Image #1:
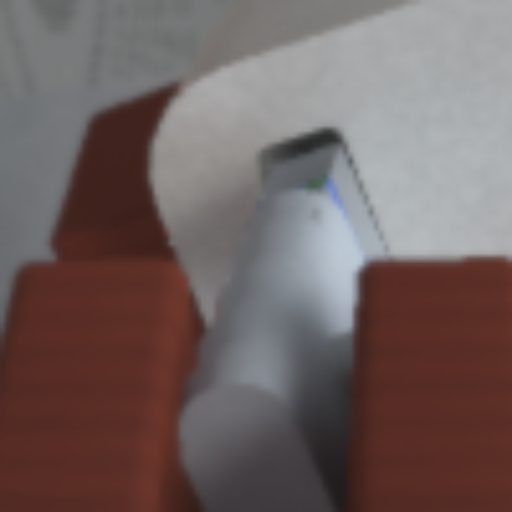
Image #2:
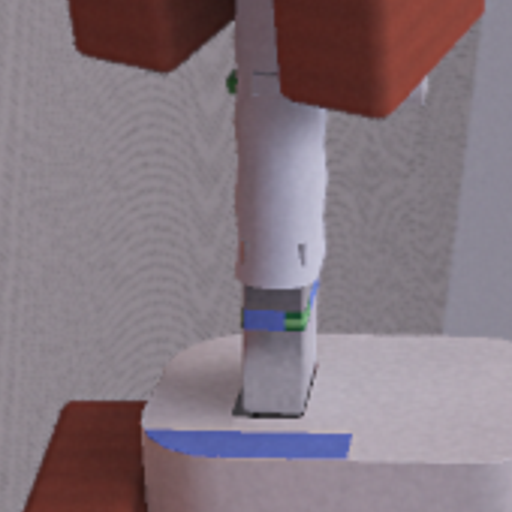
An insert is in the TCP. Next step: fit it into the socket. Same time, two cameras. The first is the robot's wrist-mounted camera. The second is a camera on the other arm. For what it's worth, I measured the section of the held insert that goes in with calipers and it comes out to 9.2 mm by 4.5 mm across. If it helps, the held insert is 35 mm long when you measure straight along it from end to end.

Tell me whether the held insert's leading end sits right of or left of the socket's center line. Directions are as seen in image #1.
Right
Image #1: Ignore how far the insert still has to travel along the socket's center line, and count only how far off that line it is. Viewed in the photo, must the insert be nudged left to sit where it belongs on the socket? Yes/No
Yes
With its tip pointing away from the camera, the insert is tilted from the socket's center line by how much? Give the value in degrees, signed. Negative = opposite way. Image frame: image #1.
2
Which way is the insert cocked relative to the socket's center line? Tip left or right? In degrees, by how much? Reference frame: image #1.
1° left
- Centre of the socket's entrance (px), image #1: (326, 215)
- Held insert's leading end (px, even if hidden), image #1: (335, 224)
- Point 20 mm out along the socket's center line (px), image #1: (274, 360)
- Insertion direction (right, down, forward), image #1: [0.09, -0.26, 0.96]
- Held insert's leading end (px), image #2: (280, 387)
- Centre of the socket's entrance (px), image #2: (276, 388)
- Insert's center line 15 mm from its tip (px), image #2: (281, 195)
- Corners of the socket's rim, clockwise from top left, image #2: (252, 359), (319, 361), (302, 419), (229, 417)
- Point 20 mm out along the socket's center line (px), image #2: (265, 130)
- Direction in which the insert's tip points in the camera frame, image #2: [-0.05, 0.94, 0.35]
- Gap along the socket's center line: 0.3 mm
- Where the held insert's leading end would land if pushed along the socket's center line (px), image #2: (280, 391)
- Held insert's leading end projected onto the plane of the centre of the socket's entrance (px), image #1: (335, 222)
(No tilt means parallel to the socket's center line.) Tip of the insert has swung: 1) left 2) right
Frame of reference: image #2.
1
